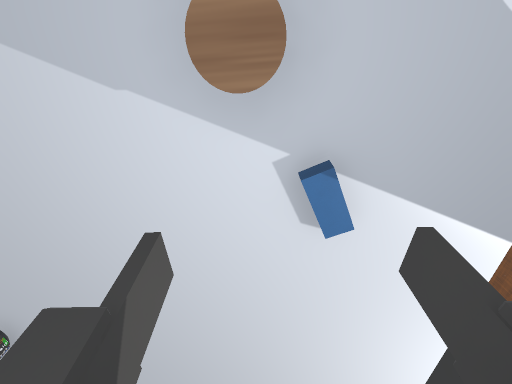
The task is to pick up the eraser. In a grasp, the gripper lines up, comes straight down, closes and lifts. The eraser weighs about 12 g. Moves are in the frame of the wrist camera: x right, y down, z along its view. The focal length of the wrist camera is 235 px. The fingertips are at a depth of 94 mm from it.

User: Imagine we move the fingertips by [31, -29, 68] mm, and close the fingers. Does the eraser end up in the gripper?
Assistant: Yes.

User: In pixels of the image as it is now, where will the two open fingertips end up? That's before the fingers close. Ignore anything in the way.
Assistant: [249, 186] and [388, 183]

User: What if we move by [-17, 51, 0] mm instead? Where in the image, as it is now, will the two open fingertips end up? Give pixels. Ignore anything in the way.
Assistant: [126, 380] and [364, 378]

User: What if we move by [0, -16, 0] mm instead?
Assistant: [167, 215] and [406, 210]

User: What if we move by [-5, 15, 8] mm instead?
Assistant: [163, 284] and [383, 281]

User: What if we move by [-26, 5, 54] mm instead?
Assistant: [158, 239] and [309, 236]
